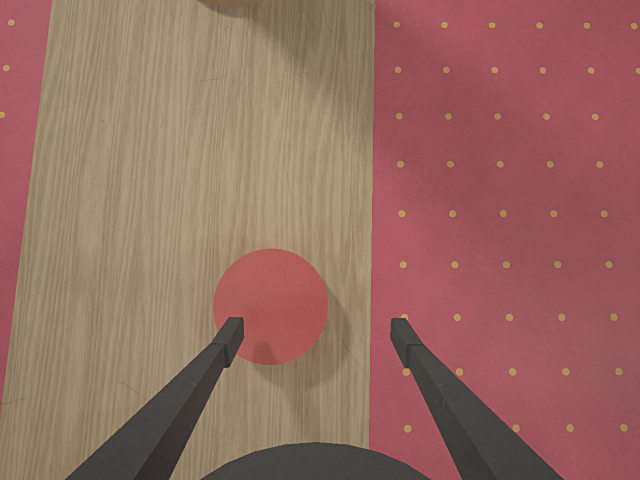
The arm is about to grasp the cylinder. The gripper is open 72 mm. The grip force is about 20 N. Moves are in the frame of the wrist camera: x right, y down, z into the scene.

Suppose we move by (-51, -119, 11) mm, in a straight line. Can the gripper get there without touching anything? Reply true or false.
true

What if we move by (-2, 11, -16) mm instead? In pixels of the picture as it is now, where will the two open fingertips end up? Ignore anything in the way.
(230, 362) and (394, 363)

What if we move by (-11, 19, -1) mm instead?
(220, 367) and (368, 368)

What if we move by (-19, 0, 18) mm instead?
(217, 318) and (347, 319)
